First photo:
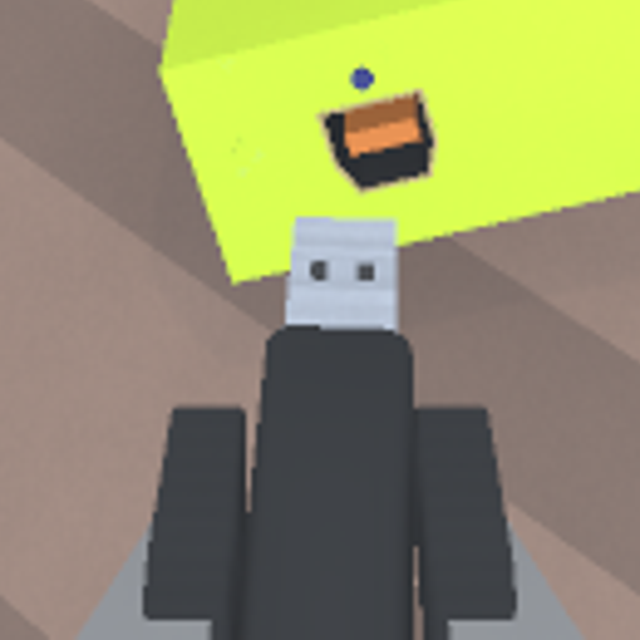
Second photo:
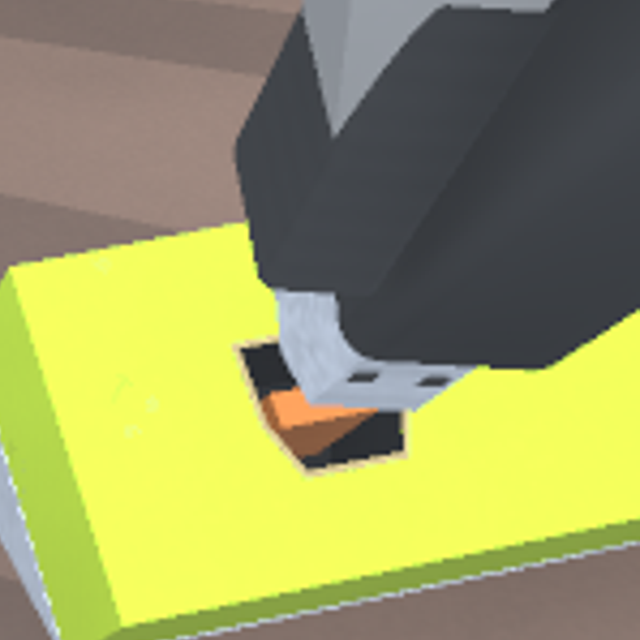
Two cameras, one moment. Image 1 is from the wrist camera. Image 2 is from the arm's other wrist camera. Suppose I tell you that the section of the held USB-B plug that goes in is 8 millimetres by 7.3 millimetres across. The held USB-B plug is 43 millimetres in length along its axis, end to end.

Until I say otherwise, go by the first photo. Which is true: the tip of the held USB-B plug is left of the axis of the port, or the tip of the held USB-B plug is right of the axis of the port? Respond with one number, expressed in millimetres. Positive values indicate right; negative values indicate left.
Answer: -3.3
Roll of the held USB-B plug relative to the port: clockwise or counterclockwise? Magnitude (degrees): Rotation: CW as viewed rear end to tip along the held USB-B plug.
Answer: 16° clockwise
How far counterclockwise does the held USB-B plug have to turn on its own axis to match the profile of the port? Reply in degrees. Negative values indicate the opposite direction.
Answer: +16
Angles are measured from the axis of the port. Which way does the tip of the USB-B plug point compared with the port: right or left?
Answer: Right
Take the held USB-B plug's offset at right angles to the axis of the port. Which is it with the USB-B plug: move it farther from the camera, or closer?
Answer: Move it closer to the camera, 0.7 mm.
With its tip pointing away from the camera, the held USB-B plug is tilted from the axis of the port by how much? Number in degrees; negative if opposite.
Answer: -1
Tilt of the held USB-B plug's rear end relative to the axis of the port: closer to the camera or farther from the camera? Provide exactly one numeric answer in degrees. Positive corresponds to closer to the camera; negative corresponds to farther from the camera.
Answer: -1
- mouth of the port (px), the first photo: (382, 143)
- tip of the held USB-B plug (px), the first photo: (345, 254)
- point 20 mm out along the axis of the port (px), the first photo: (388, 324)
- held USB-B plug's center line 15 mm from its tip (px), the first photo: (337, 417)
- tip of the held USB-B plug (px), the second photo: (352, 344)
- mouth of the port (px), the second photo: (330, 397)
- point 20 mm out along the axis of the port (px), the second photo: (473, 287)
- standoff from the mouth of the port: 12.3 mm
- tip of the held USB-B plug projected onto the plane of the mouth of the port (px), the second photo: (277, 405)
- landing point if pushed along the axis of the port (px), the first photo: (345, 150)
